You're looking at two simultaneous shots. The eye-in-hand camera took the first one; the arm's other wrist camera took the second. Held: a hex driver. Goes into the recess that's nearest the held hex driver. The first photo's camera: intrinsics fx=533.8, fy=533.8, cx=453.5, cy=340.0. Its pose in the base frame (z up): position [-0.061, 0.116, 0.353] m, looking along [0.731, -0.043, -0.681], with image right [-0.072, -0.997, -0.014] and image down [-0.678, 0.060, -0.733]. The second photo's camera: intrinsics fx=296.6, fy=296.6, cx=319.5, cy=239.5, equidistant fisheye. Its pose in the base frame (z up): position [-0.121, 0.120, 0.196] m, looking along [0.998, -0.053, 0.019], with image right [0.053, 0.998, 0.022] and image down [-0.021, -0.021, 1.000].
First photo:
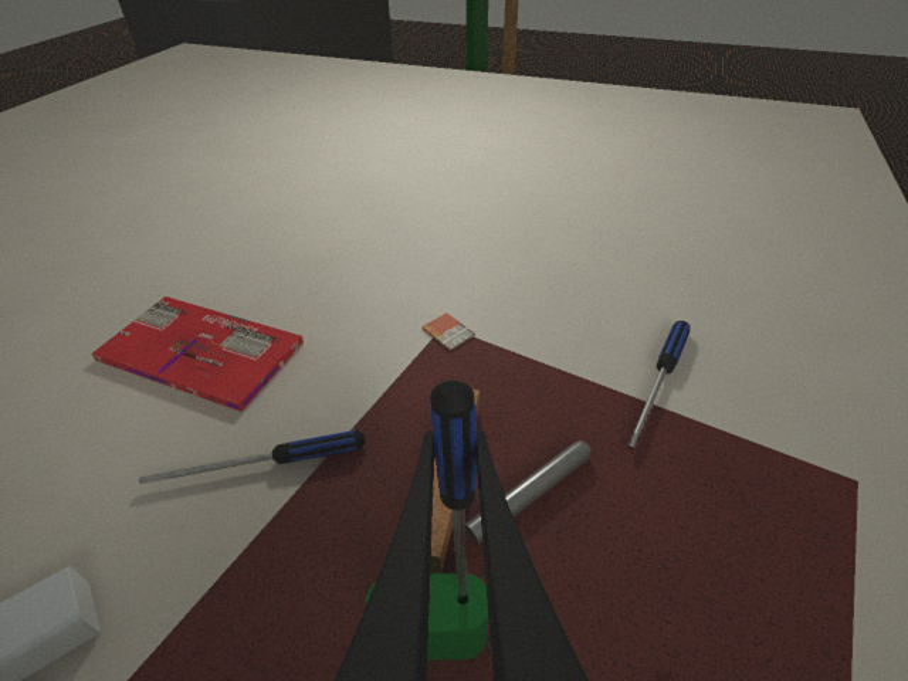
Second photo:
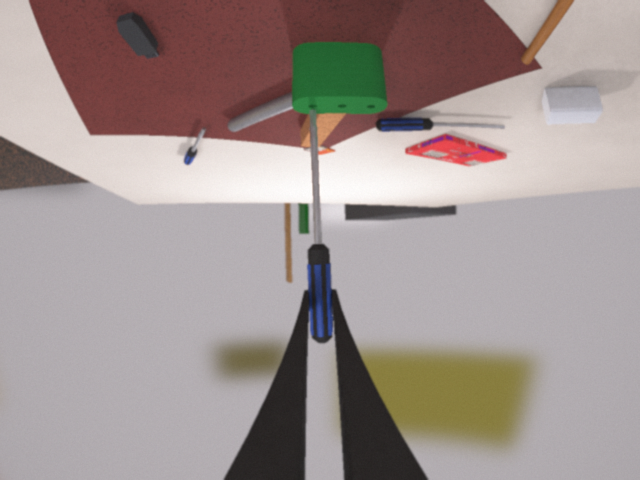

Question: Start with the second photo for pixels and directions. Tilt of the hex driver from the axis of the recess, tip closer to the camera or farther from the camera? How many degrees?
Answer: 0°
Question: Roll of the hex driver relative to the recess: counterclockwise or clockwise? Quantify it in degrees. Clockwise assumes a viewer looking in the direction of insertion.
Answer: Can't tell exactly from this view: probably between 24° clockwise and 8° counterclockwise. I'd look again from closer, or from another side.
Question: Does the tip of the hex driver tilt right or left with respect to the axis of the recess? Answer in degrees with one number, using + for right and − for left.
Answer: -1
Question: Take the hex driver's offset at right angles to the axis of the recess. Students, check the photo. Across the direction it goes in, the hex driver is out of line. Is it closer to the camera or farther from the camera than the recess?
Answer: Farther
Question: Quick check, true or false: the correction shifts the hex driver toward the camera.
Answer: True
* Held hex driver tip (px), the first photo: (462, 591)
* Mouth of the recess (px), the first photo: (462, 598)
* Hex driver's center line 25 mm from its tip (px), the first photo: (461, 564)
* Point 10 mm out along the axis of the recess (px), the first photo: (462, 588)
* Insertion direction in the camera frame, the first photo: [0.01, 0.73, 0.68]
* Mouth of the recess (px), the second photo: (312, 106)
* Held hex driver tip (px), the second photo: (312, 110)
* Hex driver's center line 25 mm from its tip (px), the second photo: (314, 154)
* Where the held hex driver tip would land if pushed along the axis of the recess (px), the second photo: (312, 108)
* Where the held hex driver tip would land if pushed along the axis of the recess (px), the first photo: (462, 593)
